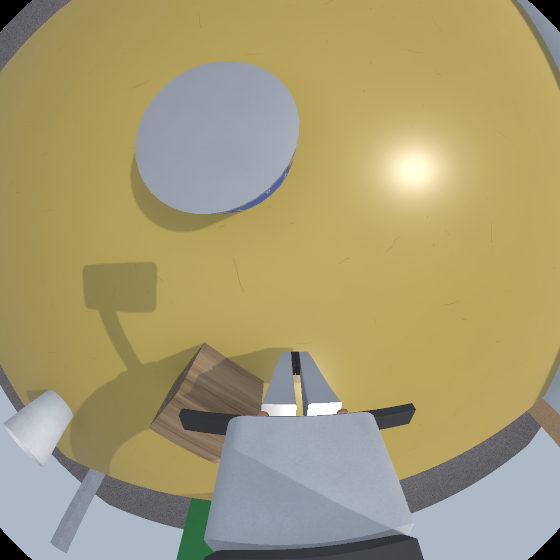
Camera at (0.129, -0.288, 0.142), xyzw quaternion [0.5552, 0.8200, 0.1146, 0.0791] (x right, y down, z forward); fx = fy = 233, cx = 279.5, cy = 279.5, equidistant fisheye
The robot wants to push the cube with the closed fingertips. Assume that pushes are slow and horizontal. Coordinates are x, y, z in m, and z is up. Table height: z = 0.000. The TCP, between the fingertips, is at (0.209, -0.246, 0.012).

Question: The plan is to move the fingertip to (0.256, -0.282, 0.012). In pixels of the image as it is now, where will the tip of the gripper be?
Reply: (225, 387)

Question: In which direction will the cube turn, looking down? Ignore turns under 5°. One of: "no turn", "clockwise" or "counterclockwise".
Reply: no turn

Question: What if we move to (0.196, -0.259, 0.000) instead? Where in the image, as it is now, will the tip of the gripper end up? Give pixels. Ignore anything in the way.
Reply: (284, 325)

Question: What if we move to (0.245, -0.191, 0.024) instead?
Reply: (342, 417)

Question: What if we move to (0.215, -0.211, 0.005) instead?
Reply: (334, 369)

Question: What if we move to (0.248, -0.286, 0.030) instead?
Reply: (217, 394)

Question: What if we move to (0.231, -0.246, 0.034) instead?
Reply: (282, 400)
